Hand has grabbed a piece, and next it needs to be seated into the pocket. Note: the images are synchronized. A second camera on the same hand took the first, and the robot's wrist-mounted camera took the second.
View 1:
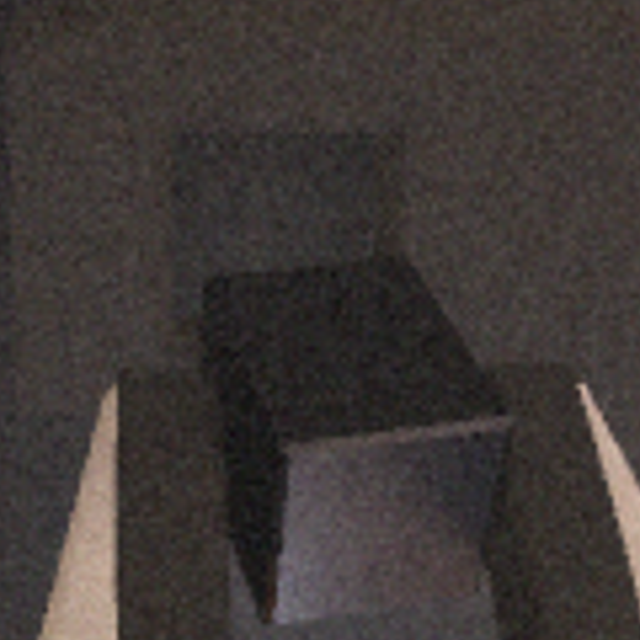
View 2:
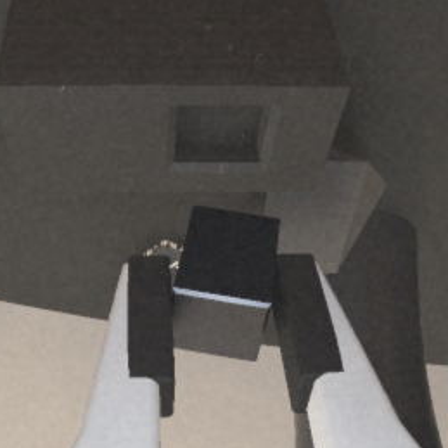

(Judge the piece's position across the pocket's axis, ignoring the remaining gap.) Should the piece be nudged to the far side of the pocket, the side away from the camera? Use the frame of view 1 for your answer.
No

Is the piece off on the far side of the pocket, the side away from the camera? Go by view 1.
Yes

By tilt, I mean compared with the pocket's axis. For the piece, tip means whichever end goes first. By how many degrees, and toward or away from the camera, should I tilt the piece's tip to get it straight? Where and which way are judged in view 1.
18 degrees, away from the camera.

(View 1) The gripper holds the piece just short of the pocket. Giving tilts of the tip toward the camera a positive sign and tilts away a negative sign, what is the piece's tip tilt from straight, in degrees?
+18°
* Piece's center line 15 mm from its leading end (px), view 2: (221, 298)
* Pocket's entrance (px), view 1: (278, 241)
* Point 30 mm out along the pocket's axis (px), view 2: (231, 264)
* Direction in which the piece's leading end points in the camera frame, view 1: [-0.21, -0.46, 0.86]
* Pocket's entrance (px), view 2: (221, 141)
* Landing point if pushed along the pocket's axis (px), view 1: (275, 258)
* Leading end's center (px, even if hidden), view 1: (297, 350)
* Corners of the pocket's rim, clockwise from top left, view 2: (177, 111), (272, 111), (259, 168), (174, 168)

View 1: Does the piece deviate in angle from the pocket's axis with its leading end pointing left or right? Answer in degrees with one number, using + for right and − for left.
-8
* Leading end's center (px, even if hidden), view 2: (232, 240)
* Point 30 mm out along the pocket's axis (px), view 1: (306, 348)
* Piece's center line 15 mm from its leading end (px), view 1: (356, 467)
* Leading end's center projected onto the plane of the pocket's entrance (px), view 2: (223, 136)
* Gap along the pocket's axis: 0.026 m

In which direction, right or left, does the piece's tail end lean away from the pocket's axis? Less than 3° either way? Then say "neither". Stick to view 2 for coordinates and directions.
Left

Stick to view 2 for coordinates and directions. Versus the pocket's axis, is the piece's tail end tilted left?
Yes

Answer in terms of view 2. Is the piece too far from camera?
No

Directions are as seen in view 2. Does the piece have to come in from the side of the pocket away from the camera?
No
